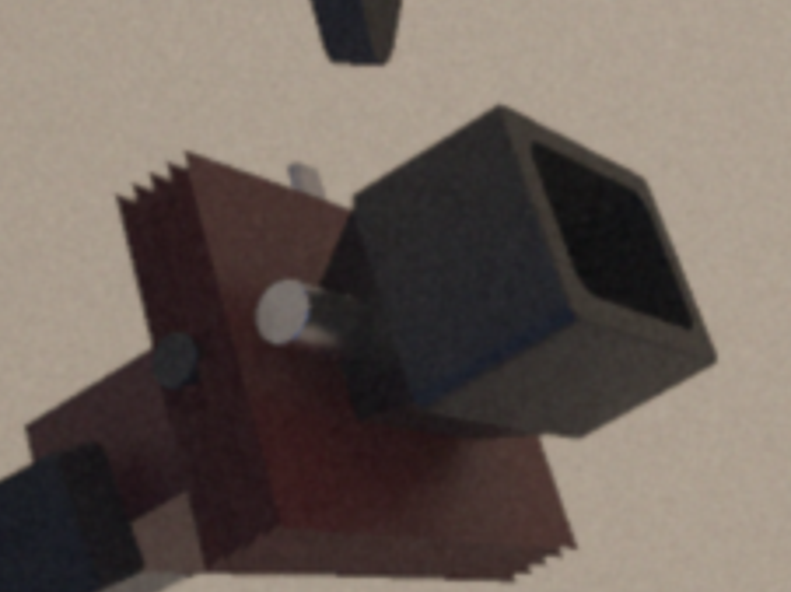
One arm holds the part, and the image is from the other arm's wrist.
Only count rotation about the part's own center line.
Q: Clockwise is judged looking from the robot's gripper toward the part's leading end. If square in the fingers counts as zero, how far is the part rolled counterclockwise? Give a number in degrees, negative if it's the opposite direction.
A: +15
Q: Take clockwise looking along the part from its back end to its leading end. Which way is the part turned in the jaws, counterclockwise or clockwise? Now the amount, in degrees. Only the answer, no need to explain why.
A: 15° counterclockwise
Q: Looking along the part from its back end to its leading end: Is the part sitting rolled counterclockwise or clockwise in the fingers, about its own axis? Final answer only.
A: counterclockwise
